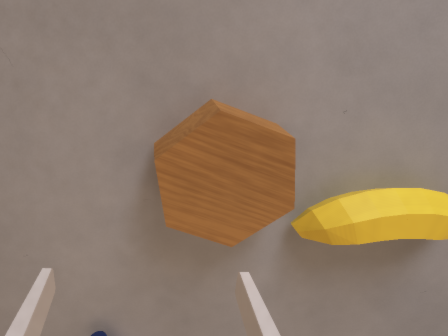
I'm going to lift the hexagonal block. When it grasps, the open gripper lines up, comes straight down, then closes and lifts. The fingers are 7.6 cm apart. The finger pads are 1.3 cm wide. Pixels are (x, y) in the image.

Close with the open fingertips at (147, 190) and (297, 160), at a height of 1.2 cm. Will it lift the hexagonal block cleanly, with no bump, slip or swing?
Yes
